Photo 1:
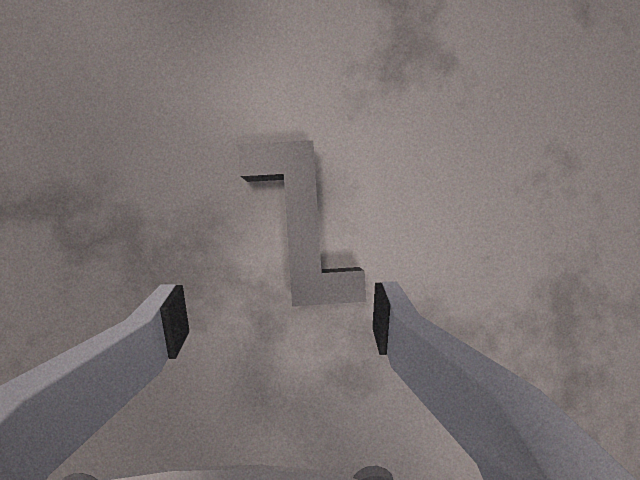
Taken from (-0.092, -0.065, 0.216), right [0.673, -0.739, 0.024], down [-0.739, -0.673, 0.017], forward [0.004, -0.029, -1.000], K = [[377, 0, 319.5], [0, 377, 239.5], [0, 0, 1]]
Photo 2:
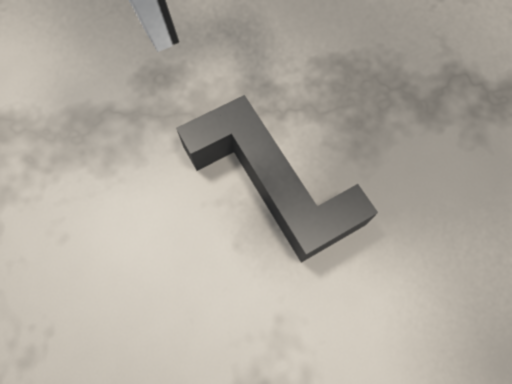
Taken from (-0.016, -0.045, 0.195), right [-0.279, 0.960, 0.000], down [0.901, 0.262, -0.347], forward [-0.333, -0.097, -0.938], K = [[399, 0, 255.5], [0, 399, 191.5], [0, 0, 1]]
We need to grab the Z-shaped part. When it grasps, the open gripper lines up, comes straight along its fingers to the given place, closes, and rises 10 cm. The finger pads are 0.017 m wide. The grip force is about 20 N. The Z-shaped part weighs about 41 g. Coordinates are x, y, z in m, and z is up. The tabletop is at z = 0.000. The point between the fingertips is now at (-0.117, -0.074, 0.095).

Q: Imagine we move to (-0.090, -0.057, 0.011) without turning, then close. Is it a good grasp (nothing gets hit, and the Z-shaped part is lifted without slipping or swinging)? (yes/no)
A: yes

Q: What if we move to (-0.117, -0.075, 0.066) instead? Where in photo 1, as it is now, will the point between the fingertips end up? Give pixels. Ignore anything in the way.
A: (287, 294)

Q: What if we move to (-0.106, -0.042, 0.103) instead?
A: (222, 215)
